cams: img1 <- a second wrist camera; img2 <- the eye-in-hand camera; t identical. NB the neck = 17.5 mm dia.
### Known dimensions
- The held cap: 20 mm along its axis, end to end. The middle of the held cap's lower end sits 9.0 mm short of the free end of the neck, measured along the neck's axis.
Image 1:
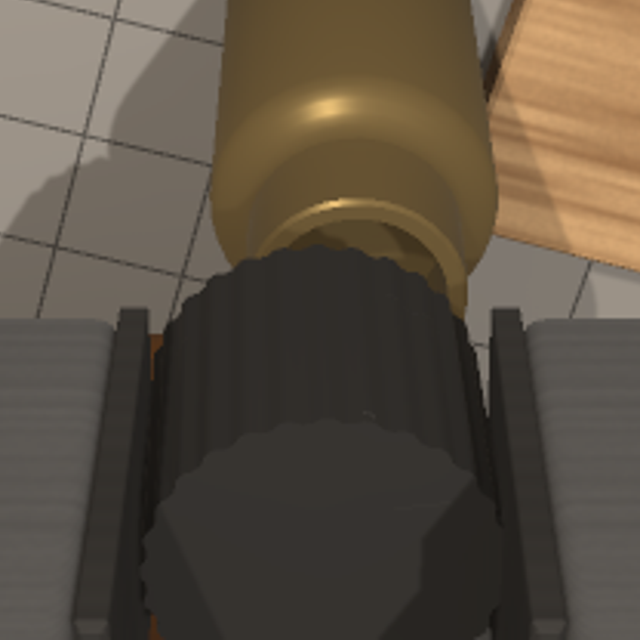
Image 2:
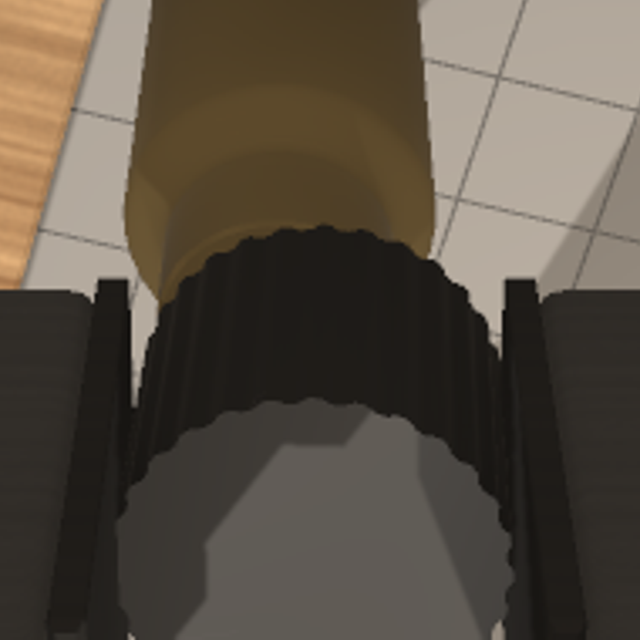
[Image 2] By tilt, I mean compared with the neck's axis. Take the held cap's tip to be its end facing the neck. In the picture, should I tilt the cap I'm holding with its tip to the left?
Yes
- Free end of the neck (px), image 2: [276, 326]
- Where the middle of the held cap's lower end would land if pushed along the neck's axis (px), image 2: [321, 306]
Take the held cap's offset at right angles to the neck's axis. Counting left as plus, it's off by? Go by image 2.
-3 mm
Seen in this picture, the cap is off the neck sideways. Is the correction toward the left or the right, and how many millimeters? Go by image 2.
Toward the left, 3 mm
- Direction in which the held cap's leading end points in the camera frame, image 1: [-0.03, -0.41, 0.91]
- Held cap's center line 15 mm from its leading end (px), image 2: [314, 517]
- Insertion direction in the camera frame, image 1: [0.00, -0.39, 0.92]
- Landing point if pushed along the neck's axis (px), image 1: [315, 316]
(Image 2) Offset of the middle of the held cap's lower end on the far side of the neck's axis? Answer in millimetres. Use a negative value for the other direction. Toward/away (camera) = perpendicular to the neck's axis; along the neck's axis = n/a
-2
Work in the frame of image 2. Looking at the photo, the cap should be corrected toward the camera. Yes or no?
No
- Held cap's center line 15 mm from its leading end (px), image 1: [322, 518]
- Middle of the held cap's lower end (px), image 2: [322, 381]
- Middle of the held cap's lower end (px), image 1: [315, 384]
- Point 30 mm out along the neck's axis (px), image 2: [269, 609]
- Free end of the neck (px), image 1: [356, 298]
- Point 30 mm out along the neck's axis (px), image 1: [363, 551]
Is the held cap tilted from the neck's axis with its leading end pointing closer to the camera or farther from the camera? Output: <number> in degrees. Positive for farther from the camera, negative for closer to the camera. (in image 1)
-2
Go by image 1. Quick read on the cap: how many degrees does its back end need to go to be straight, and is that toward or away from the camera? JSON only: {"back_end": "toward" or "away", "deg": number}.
{"back_end": "toward", "deg": 2}
